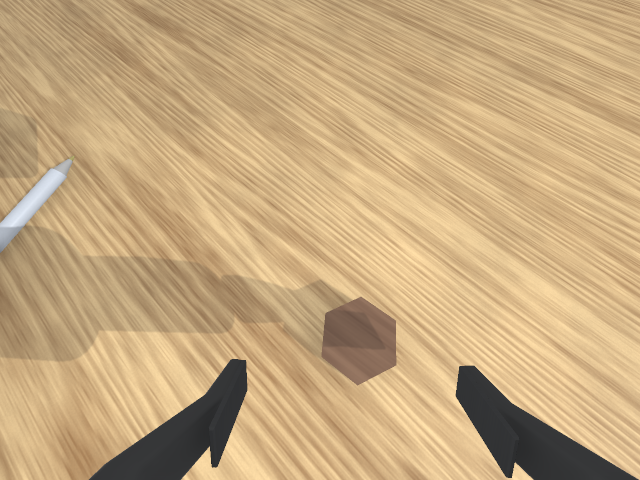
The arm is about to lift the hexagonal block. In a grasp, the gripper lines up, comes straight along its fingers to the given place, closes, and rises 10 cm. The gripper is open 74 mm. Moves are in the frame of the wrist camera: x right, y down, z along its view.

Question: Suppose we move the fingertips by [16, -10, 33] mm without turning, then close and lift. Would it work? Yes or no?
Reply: Yes
